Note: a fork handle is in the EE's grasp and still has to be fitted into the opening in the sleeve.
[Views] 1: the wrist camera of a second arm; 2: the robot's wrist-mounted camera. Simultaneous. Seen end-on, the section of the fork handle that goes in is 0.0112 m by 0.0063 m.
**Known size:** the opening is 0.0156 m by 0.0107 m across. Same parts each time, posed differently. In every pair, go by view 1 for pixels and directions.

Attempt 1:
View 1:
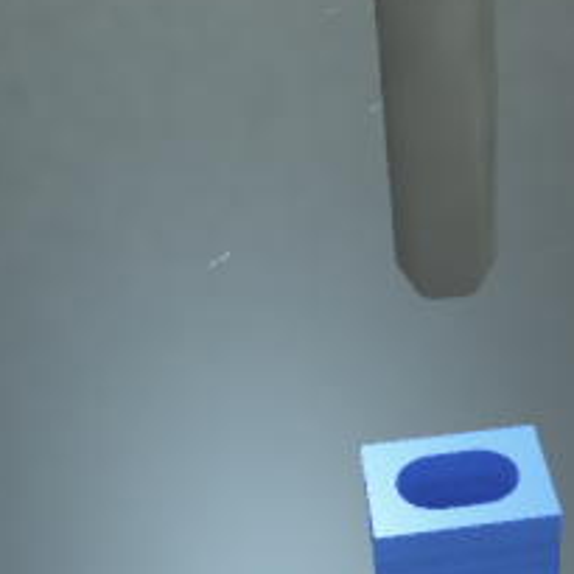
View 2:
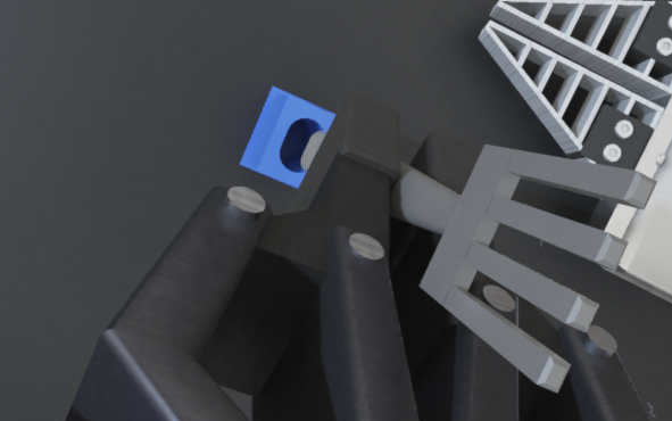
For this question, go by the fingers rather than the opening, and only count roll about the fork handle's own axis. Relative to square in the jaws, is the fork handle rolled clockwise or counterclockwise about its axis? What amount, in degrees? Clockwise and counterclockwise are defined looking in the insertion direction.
clockwise, 2°
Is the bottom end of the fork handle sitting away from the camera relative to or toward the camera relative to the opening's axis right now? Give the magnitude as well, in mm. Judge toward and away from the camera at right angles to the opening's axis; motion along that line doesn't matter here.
0.0 mm
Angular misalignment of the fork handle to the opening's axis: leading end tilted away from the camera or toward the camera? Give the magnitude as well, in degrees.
0°
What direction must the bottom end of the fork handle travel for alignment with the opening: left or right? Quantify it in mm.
0.0 mm
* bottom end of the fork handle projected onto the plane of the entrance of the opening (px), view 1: [457, 478]

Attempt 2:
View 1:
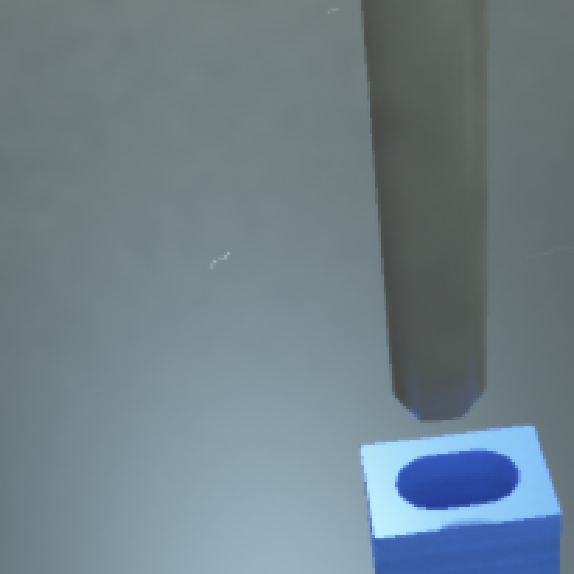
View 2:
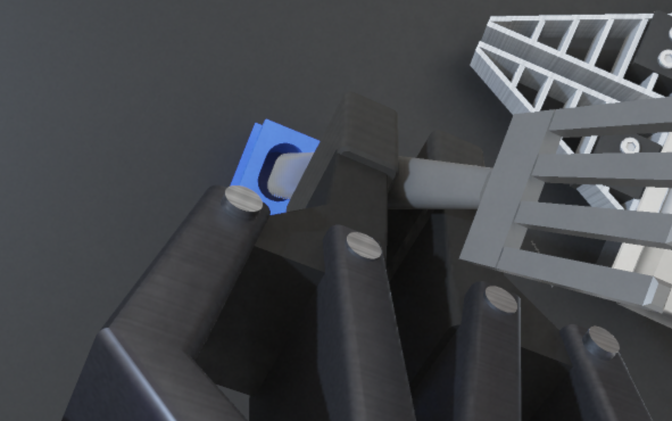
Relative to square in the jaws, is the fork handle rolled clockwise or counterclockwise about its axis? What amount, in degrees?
0°
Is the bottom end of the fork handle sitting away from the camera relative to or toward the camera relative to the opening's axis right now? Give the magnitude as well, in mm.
away, 0.4 mm
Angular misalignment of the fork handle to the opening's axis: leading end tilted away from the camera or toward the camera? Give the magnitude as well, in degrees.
away, 8°
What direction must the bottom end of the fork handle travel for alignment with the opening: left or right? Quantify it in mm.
right, 1.6 mm
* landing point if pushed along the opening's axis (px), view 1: [444, 477]

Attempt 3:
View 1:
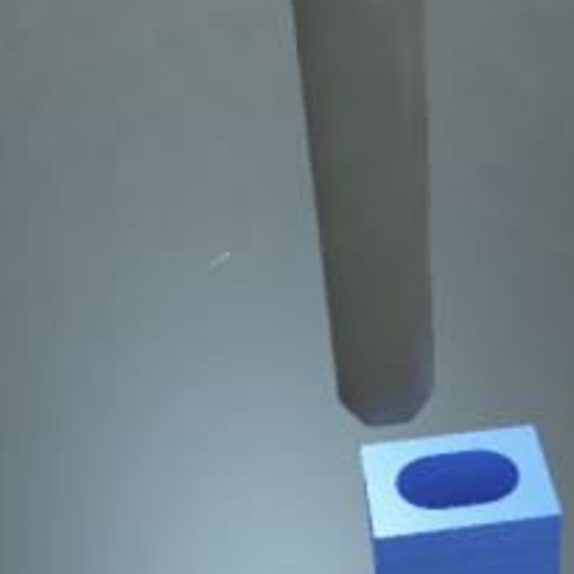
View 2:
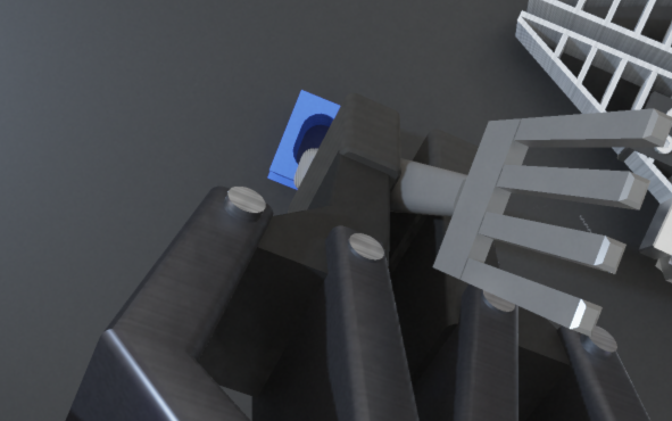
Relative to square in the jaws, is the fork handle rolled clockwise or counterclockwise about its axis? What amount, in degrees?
counterclockwise, 1°
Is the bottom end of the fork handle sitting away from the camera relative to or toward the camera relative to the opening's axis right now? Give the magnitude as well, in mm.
toward, 1.4 mm
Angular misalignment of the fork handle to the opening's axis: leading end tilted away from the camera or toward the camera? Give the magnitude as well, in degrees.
away, 10°
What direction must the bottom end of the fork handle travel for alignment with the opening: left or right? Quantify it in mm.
right, 7.9 mm
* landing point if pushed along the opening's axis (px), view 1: [394, 490]

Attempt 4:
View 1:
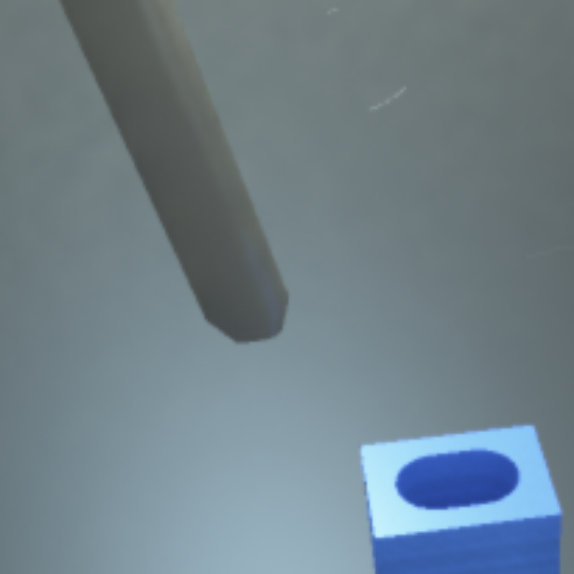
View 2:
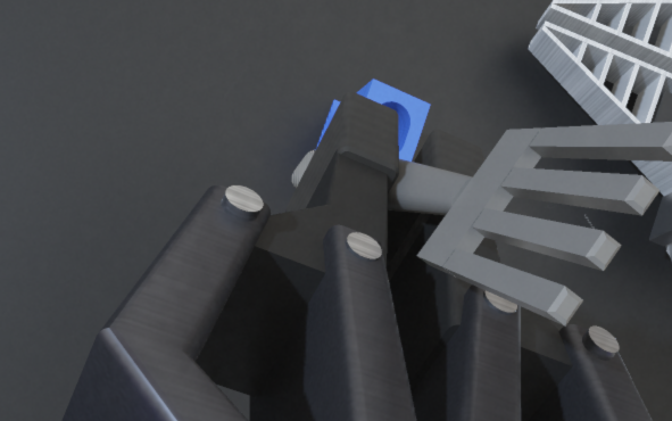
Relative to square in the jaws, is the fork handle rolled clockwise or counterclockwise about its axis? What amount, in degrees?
clockwise, 15°
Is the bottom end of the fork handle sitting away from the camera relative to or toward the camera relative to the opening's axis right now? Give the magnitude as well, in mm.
away, 18.6 mm
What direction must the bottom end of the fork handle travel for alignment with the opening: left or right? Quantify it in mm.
right, 22.8 mm
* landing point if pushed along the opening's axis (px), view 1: [271, 408]
